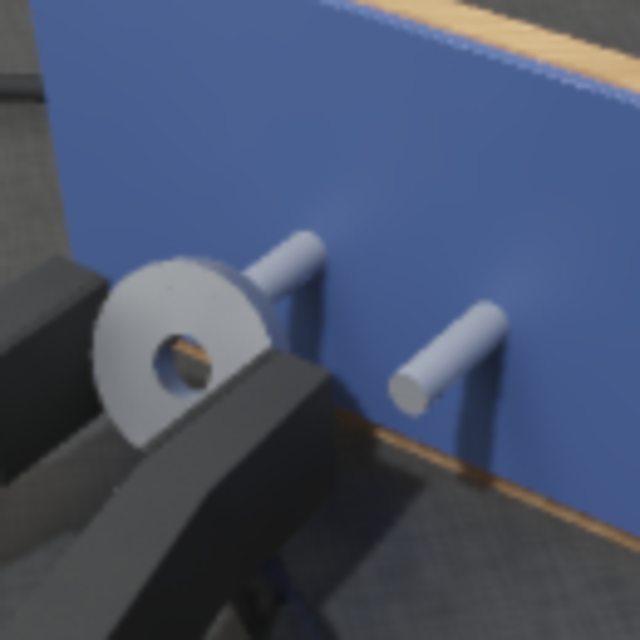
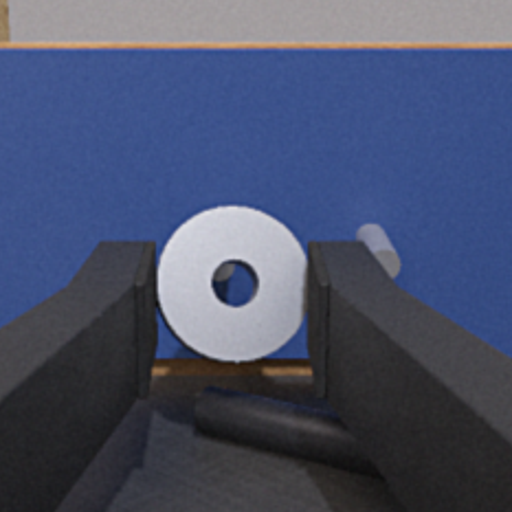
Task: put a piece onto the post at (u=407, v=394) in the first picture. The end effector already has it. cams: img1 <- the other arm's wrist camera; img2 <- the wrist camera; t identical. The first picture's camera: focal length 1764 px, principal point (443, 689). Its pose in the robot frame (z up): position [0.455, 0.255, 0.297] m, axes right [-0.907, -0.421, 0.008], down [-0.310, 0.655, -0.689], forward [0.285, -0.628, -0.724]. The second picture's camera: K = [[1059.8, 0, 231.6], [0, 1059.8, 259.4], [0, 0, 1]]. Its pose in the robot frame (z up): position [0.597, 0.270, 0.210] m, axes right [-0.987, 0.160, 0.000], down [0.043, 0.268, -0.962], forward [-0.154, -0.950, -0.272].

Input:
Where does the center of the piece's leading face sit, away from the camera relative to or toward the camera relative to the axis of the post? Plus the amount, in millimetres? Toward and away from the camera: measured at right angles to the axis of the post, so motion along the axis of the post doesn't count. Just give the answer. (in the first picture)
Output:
away, 20.5 mm

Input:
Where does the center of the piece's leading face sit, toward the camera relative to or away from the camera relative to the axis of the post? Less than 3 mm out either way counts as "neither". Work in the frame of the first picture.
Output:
away

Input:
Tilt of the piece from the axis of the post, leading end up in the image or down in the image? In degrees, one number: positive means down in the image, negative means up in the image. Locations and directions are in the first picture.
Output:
8

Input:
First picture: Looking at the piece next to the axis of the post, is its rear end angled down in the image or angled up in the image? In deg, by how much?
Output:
up, 8°

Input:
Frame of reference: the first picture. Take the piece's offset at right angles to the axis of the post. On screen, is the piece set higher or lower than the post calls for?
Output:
higher

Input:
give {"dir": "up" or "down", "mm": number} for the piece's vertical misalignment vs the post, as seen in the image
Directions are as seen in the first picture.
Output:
{"dir": "up", "mm": 20.6}

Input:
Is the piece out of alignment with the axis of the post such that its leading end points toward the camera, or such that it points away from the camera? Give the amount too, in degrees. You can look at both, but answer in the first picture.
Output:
away, 26°

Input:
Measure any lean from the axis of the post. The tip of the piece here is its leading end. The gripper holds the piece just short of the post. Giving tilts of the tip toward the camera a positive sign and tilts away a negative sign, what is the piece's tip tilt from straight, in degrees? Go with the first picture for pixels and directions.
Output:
-26°
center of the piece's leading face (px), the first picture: (202, 360)
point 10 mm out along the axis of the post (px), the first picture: (363, 433)
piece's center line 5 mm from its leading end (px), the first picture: (184, 365)
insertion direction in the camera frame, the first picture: [0.56, -0.60, 0.57]
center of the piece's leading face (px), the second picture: (229, 287)
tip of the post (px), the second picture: (383, 265)
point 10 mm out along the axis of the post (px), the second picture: (391, 280)
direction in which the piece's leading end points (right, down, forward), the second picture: [-0.18, 0.16, 0.97]
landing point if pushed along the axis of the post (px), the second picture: (229, 275)
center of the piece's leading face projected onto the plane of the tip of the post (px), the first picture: (236, 333)

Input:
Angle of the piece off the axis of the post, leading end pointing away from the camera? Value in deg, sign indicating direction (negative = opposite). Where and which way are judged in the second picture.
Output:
22
